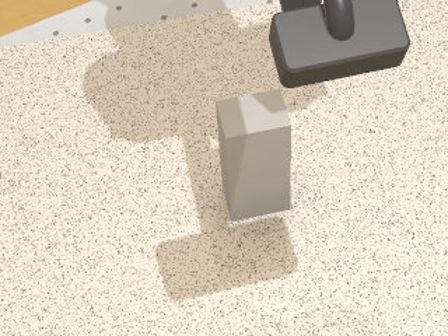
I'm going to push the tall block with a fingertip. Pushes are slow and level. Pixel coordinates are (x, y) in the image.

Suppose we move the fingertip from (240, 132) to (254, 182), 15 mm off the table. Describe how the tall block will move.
It slides along with almost no turn.

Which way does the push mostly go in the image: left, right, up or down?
down
